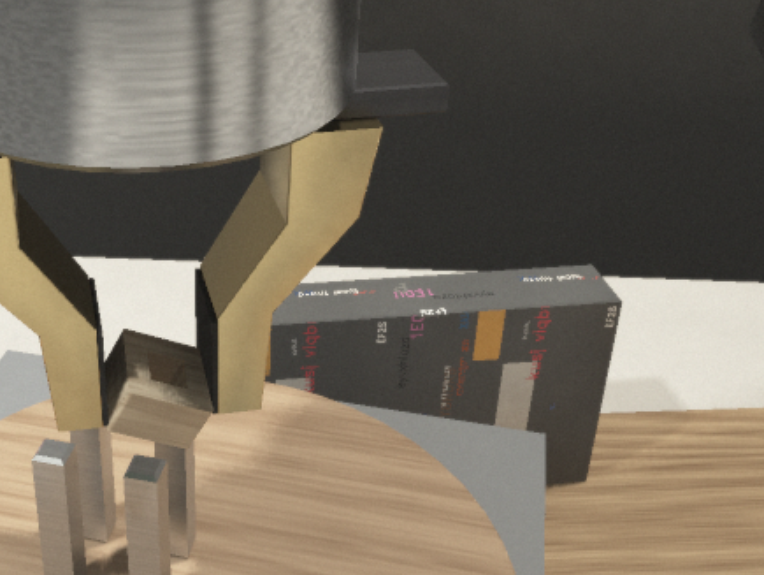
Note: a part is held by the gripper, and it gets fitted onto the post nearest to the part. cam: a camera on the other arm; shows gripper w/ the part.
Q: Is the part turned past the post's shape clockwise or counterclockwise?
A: counterclockwise
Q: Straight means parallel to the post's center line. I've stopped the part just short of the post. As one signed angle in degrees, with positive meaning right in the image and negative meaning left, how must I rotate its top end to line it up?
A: -25.7°
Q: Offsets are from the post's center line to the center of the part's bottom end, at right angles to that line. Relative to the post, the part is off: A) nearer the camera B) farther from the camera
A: B
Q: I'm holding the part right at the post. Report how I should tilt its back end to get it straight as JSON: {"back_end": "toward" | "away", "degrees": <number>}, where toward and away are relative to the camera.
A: {"back_end": "away", "degrees": 8.0}
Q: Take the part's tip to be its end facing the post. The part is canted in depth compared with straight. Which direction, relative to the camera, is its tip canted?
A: Away from the camera
